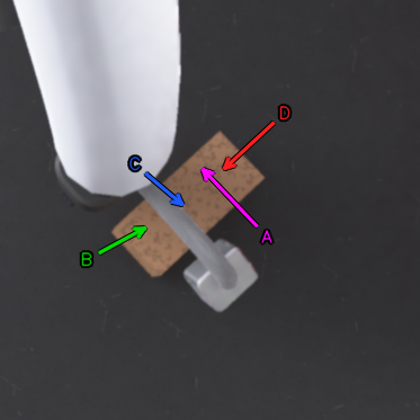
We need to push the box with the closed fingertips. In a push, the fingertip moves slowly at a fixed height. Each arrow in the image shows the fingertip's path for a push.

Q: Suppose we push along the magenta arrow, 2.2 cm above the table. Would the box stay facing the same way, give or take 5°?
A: No.
